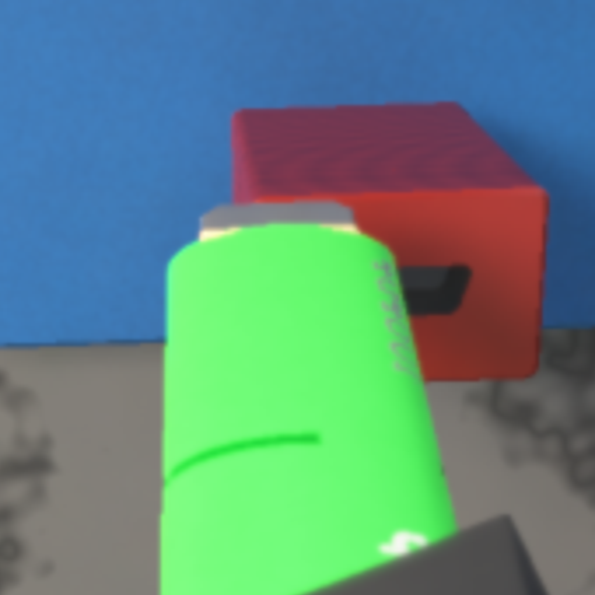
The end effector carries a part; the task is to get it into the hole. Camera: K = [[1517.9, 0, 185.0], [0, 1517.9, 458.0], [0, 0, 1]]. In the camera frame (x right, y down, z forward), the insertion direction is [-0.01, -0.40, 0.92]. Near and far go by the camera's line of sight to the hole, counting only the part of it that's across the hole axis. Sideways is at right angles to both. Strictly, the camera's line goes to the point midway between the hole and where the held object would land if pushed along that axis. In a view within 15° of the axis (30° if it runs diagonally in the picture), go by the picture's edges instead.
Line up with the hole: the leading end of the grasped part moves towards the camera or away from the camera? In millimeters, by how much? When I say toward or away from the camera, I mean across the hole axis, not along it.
9.0 mm away
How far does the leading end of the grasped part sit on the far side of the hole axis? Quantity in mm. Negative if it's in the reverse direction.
-9.0
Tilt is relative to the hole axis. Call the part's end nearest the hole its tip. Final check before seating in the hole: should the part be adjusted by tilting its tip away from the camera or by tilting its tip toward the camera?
It should be adjusted by tilting its tip 10.8° away from the camera.
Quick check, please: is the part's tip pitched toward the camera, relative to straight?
Yes
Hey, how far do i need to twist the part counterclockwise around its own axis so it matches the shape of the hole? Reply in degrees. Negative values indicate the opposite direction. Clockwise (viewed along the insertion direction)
-0.8
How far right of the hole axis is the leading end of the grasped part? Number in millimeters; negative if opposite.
-5.4
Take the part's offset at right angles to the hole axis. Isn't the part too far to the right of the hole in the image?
No
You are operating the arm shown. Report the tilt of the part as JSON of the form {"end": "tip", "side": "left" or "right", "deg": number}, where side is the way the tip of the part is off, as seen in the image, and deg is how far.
{"end": "tip", "side": "right", "deg": 5.2}
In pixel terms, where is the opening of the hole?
[398, 292]
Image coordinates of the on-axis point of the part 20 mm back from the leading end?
[295, 404]
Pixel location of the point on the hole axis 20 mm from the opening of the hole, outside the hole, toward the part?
[452, 404]
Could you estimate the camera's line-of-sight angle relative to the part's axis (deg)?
26.5
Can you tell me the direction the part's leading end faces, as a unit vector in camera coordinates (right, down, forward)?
[0.00, -0.58, 0.82]
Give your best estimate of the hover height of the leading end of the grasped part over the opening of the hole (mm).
5.8
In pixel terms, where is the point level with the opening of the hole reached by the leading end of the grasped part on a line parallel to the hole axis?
[269, 196]
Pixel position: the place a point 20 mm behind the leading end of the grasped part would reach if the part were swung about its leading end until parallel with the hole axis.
[304, 325]
